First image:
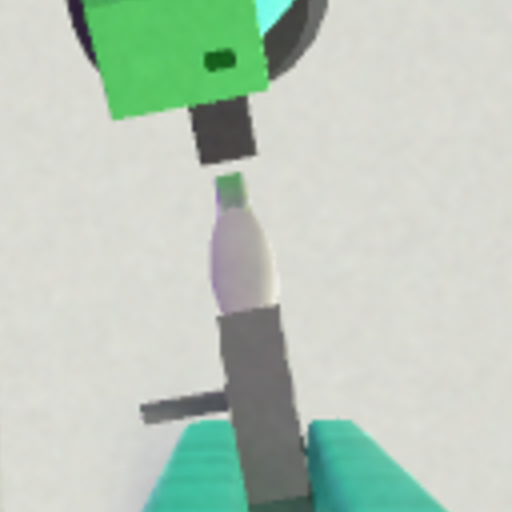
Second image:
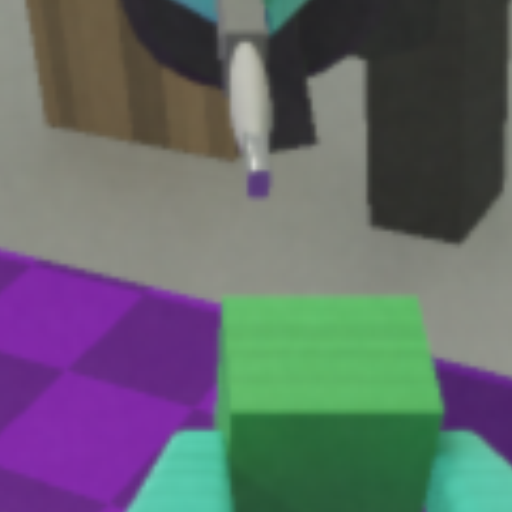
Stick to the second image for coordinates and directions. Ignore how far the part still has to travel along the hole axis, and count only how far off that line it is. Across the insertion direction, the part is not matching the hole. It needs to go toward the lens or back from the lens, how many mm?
Toward the lens, 0.9 mm.
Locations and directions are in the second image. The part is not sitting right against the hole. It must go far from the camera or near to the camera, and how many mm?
Near to the camera, by 0.9 mm.
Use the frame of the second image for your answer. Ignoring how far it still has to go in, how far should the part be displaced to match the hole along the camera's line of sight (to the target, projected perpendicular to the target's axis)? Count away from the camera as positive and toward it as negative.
-0.9 mm
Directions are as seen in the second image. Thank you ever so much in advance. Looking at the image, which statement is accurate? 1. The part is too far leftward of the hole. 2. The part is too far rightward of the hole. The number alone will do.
1
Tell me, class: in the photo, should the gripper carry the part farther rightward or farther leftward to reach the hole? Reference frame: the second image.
It should carry it farther rightward.
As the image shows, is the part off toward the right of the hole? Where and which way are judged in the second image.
No
